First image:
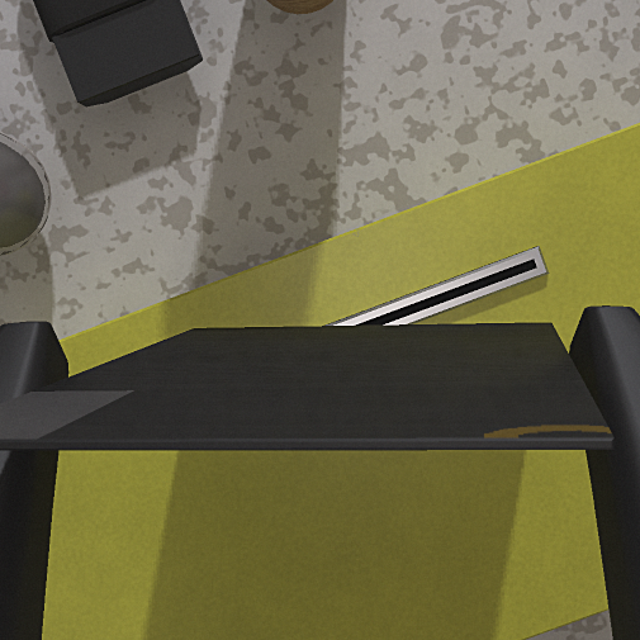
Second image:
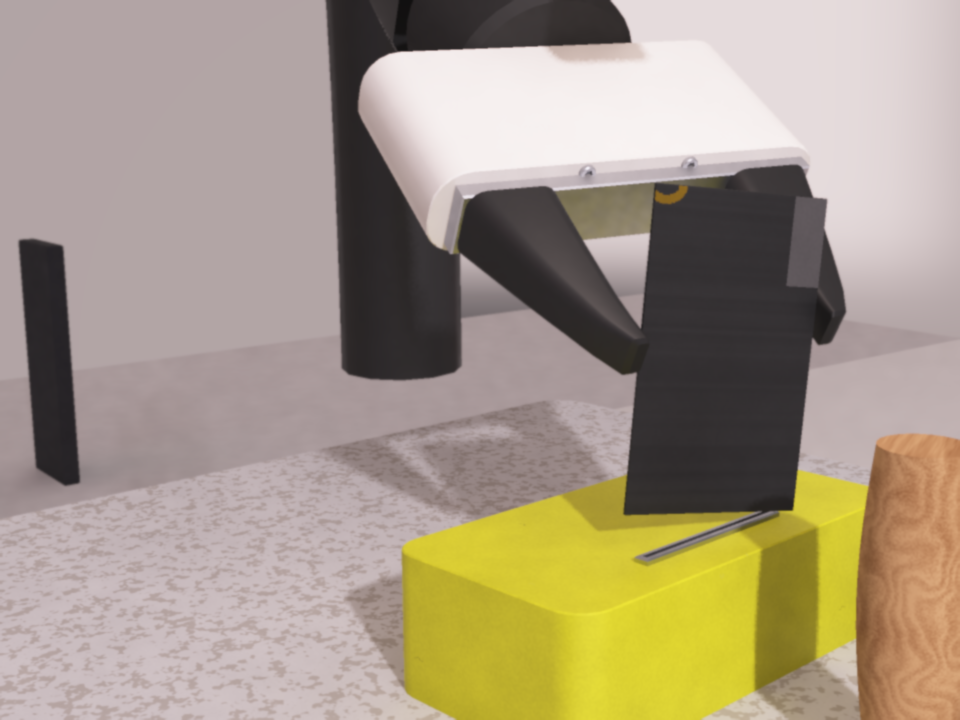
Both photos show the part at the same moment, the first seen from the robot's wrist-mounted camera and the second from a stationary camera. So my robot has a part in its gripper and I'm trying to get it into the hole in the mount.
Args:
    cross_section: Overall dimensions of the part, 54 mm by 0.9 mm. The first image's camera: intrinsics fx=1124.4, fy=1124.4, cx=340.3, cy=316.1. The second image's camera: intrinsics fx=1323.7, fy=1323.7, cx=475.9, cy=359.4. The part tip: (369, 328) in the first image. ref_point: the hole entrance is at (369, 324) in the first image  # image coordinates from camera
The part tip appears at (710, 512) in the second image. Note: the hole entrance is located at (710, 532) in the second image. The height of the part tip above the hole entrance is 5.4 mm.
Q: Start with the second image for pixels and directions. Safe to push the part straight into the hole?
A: Not yet. Swing the part's tail end 4 deg left and 6 deg towards the camera, pivoting on its tip. Turn it 19 deg counterclockwise, as seen from its tail end. Then guide it straight in.
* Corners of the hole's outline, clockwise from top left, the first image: (209, 379), (528, 260), (532, 269), (212, 388)
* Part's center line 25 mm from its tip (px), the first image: (348, 347)
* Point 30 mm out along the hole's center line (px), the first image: (371, 338)
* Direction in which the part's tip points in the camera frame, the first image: [0.13, -0.09, 0.99]
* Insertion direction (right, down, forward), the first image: [0.02, -0.05, 1.00]
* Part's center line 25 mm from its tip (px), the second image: (720, 421)
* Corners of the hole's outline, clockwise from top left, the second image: (644, 555), (765, 510), (770, 511), (648, 556)
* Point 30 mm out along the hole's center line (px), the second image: (713, 424)
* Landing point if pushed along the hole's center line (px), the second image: (710, 532)
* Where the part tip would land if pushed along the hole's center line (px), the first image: (369, 325)
